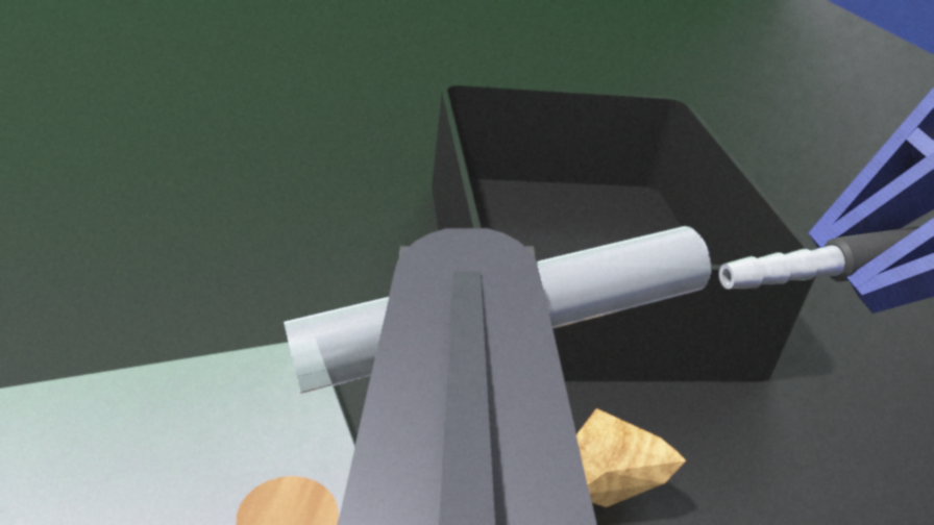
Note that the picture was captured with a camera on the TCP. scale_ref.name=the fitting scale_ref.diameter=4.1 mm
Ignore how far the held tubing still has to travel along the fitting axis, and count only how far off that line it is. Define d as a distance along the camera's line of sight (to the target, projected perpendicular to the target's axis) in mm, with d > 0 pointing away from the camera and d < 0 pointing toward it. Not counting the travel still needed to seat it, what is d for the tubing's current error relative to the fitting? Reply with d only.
1.6

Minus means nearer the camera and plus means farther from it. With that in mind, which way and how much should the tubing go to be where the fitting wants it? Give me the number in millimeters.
-1.6 mm

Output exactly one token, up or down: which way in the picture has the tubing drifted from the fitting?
up

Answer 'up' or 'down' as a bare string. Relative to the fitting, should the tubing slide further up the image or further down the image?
down

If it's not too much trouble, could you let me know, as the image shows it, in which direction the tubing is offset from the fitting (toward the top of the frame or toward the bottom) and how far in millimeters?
Toward the top of the frame, 3.0 mm

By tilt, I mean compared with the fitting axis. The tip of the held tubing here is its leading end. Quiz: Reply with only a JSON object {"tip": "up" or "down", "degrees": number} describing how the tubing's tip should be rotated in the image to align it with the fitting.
{"tip": "down", "degrees": 5.5}

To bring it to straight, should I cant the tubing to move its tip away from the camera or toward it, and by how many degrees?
Tip away from the camera, 1.9°
